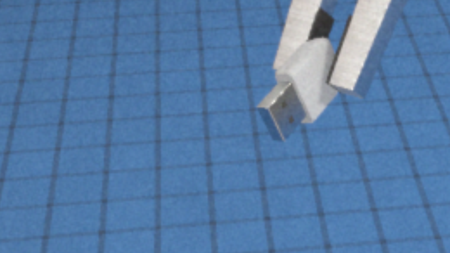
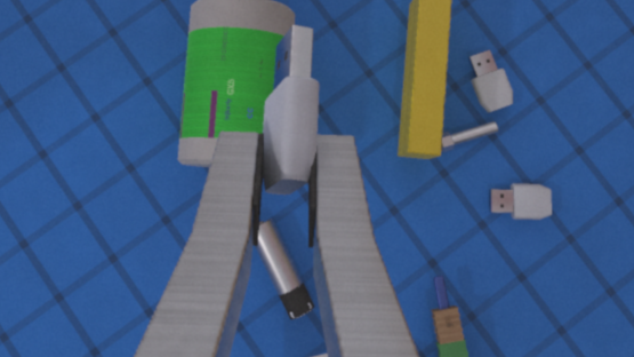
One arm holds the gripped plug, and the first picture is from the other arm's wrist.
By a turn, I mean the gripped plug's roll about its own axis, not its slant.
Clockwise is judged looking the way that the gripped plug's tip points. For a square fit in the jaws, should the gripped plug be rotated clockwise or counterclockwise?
Counterclockwise
